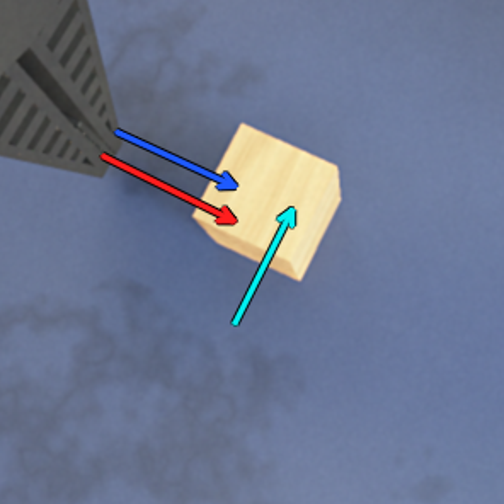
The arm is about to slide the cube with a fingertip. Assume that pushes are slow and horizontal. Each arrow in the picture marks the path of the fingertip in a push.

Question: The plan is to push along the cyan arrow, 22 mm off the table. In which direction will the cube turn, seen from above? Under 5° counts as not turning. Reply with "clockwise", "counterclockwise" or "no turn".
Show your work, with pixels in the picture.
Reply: The push goes from [235, 323] to [292, 210].
In the picture, it goes mostly up.
The center of mass is at [272, 207]. Projected to the push's height, it's at [268, 198].
The push's line passes right of the center of mass.
Pushing up, right of the center of mass, turns it counterclockwise.
Answer: counterclockwise
